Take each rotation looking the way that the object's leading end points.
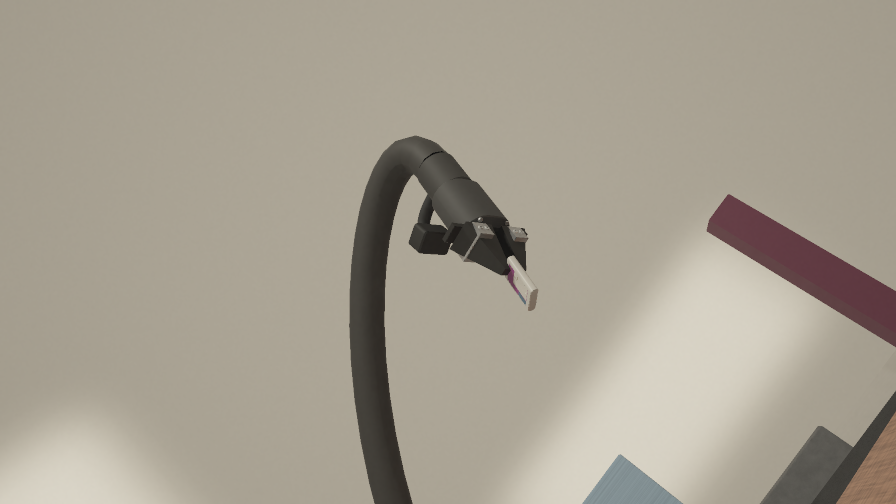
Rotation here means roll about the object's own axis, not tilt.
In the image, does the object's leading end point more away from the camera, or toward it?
toward
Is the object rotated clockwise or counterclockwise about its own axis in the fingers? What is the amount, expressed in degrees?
clockwise, 29.5 degrees
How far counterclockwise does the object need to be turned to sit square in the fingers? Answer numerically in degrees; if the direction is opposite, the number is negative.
29.5
